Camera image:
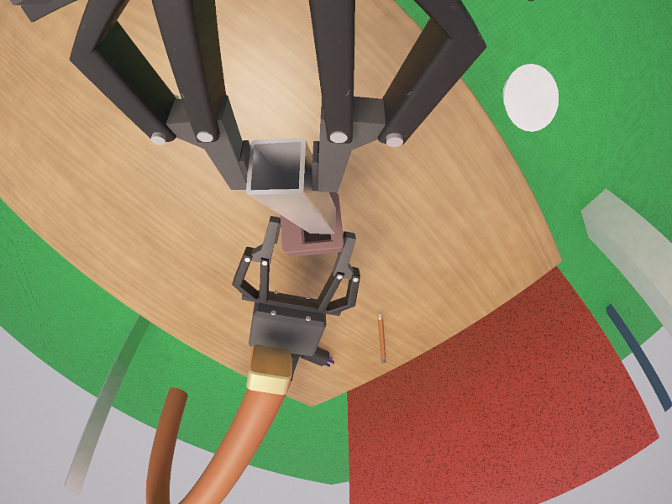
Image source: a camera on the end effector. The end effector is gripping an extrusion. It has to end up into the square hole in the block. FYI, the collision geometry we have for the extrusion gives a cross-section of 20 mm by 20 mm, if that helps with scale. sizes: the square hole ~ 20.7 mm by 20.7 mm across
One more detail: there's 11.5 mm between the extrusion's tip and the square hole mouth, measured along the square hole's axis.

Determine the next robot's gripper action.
Tilt the extrusion's rear end 5 degrees to the right and 7 degrees toward the top of the picture, pivoting on its tip. Twist it 7 degrees anticlockwise, as seen from its rear end. Shift the extrusion 5.0 mm to the left and 2.5 mm toward the bottom of the picture. Then push it straight in.
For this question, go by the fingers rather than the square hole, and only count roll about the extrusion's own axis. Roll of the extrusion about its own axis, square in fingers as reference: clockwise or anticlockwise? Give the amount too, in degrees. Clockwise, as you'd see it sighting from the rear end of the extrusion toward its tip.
0 degrees
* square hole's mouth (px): (316, 227)
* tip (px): (322, 220)
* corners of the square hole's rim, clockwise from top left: (302, 215), (328, 213), (331, 239), (304, 241)
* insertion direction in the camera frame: [0.02, 0.17, 0.99]
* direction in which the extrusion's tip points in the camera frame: [0.10, 0.05, 0.99]
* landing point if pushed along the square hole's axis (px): (323, 224)
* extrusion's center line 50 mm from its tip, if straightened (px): (318, 198)
